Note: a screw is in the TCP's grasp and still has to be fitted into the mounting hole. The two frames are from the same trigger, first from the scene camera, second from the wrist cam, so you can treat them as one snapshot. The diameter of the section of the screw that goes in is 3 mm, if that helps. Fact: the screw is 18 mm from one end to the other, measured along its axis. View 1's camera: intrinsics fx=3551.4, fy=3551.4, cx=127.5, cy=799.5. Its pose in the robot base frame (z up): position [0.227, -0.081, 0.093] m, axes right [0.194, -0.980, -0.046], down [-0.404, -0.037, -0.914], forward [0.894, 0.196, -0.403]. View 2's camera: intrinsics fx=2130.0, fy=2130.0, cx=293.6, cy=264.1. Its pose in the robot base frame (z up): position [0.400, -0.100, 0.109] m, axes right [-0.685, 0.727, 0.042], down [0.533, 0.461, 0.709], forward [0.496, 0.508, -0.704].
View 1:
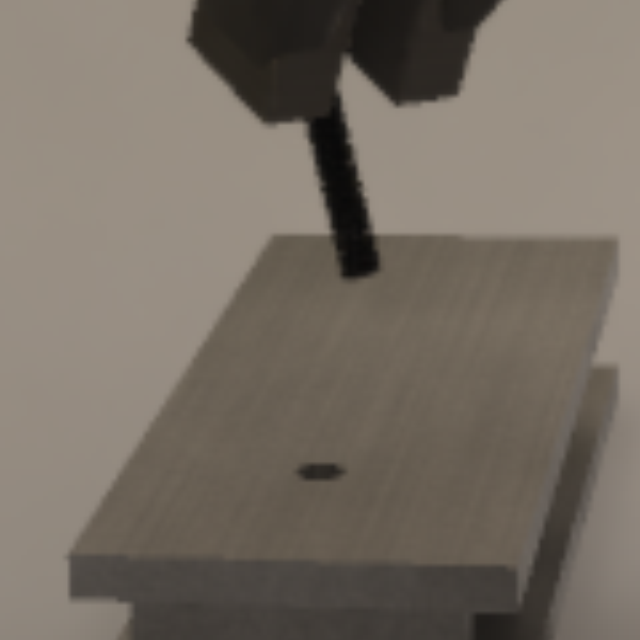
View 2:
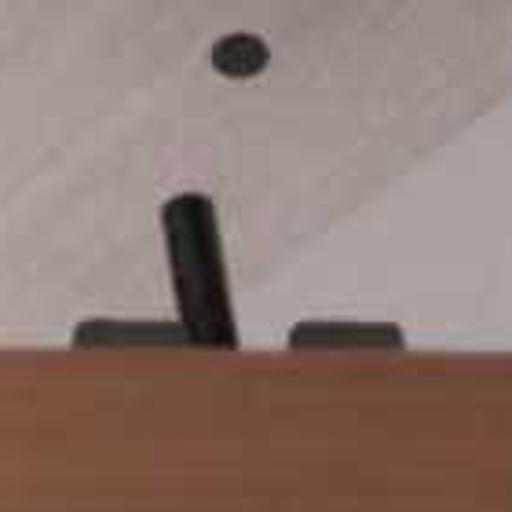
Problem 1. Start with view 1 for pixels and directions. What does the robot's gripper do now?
Tilt the screw's rear end 12 deg right and 5 deg towards the camera, pivoting on its tip. Shift the screw 3.1 mm left and 0.9 mm towards the camera. Then slide it straight in.
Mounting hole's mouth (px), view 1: [320, 471]
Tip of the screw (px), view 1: [362, 274]
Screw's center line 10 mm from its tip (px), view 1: [327, 129]
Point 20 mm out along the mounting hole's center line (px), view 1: [313, 185]
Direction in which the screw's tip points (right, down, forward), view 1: [0.25, 0.92, 0.30]
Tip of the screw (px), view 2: [187, 207]
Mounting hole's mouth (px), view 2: [239, 56]
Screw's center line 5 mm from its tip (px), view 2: [200, 285]
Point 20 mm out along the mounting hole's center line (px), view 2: [249, 307]
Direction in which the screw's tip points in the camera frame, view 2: [-0.17, -0.82, 0.55]
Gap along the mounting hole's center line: 13.6 mm
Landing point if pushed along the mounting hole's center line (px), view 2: [185, 42]
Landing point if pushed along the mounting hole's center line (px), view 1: [365, 466]
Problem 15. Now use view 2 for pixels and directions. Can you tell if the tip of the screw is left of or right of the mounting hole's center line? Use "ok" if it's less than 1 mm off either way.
Left
